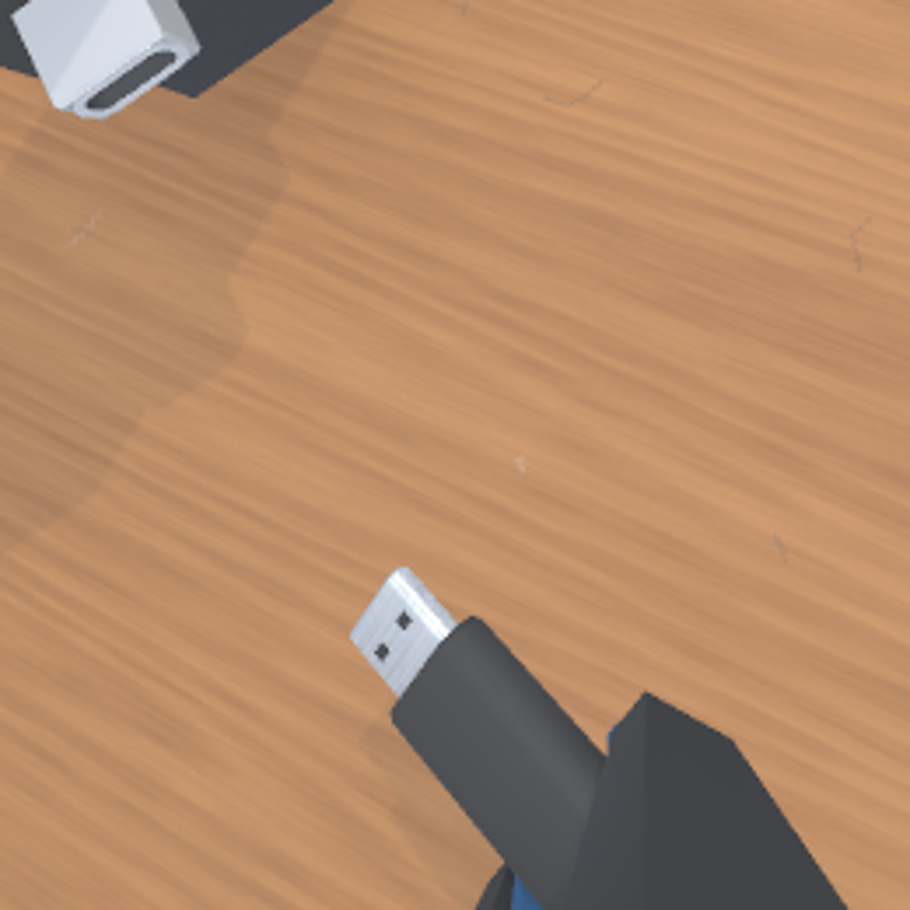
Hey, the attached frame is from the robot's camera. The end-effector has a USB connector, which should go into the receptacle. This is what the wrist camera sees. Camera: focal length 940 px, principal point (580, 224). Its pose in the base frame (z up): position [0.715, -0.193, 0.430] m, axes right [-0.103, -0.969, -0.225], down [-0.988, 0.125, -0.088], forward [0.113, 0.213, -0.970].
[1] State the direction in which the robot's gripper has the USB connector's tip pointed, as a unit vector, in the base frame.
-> [0.70, 0.70, -0.15]
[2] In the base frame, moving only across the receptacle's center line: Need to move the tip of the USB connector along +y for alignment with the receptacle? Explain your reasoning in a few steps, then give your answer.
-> Move right ≈ 0.7 mm, along [0.36, -0.79, -0.49]
Move farther from the camera ≈ -12.0 mm, along [-0.20, 0.44, -0.87]
y: 0.7 × -0.79 + -12.0 × 0.44 = -5.8 mm
So: no
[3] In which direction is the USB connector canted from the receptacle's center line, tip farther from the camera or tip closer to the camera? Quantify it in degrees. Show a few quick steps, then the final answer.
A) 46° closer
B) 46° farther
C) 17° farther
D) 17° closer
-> If it were straight, the USB connector would be seen about 92° from end-on
It's seen about 75° from end-on
Its rear end leans 92 - 75 = 17° closer to the camera, so its tip points farther from the camera
So: C
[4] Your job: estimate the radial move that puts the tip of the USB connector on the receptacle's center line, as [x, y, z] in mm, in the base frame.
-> [2.7, -5.9, 10.2]
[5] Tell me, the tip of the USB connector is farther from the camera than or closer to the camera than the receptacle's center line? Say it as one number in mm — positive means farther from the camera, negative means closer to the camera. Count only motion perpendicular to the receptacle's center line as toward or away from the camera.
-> 12.0
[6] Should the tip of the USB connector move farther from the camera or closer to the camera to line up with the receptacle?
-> closer
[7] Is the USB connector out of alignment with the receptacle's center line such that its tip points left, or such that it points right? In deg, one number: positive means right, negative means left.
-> -13
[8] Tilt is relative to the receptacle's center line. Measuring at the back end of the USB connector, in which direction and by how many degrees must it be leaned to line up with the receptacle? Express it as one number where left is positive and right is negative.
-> +13°
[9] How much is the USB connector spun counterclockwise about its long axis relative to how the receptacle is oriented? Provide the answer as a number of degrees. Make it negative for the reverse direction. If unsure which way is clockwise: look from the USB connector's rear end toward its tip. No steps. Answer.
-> 13
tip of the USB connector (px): (376, 600)
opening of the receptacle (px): (131, 80)
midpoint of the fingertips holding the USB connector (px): (605, 802)
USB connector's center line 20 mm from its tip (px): (546, 798)
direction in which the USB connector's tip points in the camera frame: [-0.71, -0.60, 0.37]
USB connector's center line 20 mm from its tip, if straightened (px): (492, 835)
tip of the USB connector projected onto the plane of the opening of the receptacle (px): (153, 145)
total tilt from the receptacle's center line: 22°
